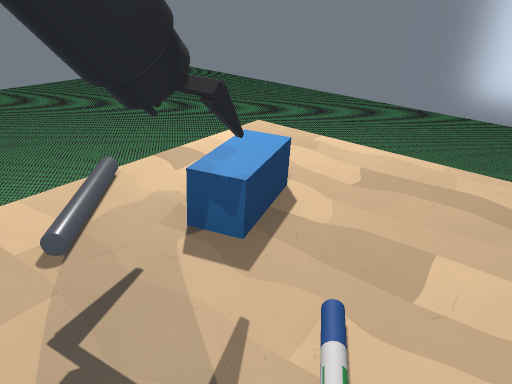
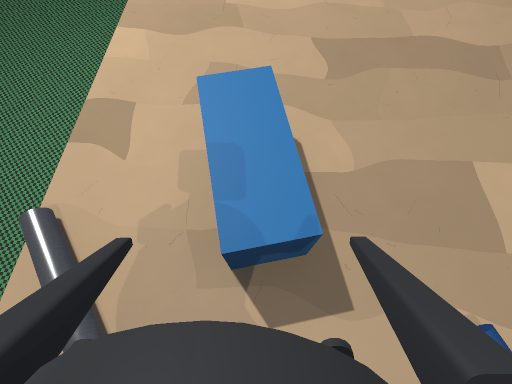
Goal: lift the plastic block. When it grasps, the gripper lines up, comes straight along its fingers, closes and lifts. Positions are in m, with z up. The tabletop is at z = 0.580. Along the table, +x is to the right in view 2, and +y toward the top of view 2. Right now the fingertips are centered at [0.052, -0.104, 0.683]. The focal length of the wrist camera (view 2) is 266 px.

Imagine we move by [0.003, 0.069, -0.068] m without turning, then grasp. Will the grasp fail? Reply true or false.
false
